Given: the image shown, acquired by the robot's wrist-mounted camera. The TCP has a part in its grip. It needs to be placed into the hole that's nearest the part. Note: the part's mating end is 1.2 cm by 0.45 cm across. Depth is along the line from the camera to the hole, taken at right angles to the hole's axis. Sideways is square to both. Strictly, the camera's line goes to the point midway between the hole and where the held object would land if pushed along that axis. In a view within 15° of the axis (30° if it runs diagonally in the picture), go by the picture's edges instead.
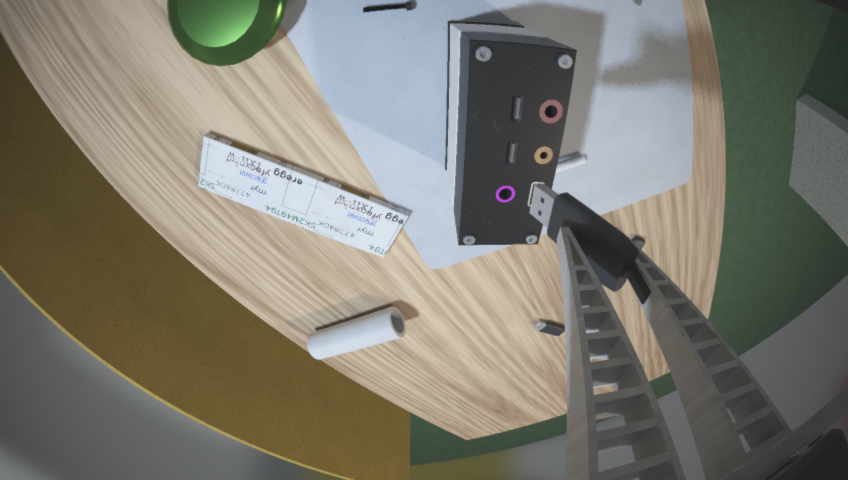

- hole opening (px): (511, 154)
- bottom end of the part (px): (536, 198)
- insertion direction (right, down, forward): [0.00, -0.64, 0.77]
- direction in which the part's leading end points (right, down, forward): [-0.39, -0.54, 0.75]
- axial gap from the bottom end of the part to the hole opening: 37.0 mm
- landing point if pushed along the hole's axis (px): (513, 154)
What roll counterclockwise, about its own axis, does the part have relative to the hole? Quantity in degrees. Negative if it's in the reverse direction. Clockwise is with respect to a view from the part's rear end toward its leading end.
-1
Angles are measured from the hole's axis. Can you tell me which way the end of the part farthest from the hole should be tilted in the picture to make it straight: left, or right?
Left
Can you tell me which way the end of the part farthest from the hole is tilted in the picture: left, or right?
Right
